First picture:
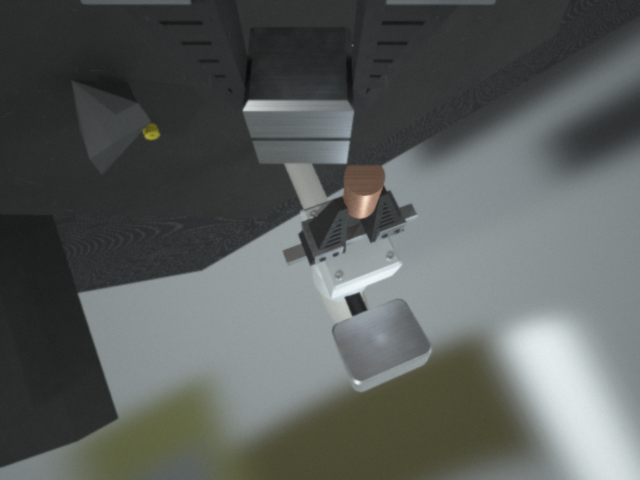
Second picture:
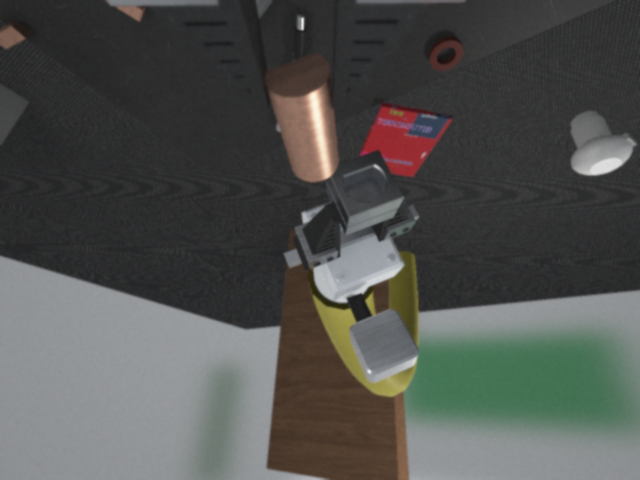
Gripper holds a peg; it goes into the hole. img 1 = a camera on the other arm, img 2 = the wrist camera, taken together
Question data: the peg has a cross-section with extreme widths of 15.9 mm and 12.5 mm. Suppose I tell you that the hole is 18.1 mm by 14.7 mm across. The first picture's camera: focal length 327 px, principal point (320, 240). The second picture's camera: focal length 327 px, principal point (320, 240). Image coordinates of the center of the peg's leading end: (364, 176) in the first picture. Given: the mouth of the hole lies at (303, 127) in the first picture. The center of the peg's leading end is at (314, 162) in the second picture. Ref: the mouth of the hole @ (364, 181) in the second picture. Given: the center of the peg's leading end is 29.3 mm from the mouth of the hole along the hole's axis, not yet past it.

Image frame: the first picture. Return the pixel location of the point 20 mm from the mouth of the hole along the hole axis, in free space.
(306, 163)

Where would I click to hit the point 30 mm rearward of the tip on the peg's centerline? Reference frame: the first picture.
(360, 200)

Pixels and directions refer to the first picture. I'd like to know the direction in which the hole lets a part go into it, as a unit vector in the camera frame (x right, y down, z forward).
[0.00, -0.32, -0.95]

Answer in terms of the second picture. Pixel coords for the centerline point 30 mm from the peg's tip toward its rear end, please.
(299, 87)

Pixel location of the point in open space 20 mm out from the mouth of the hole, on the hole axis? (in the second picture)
(371, 155)

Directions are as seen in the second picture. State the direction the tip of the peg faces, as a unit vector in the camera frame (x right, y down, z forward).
[0.11, 0.41, 0.91]

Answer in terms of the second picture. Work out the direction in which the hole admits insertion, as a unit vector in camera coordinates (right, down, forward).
[0.01, 0.32, 0.95]

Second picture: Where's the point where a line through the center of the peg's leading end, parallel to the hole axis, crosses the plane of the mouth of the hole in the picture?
(316, 199)

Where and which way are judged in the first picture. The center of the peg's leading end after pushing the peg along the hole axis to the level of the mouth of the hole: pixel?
(377, 128)

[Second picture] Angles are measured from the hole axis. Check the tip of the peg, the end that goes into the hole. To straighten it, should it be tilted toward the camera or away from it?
Away from it

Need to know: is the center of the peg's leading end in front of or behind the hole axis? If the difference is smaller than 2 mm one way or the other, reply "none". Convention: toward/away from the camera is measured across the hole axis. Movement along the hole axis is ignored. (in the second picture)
in front

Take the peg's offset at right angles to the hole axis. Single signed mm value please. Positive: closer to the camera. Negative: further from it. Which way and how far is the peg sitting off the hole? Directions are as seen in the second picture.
10.9

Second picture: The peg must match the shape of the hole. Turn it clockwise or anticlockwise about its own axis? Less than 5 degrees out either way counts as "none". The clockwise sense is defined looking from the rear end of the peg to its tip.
none

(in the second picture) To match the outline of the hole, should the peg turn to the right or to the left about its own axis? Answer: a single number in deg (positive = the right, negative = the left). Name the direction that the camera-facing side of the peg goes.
-1

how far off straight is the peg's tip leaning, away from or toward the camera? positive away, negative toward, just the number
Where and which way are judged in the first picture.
-8°

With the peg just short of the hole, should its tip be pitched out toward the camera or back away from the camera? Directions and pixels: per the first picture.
Back away from the camera

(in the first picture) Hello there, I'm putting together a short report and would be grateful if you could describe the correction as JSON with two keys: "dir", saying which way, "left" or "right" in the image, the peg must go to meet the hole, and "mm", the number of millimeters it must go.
{"dir": "left", "mm": 22.2}

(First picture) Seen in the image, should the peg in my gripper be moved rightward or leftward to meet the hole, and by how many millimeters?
Leftward, 22.2 mm
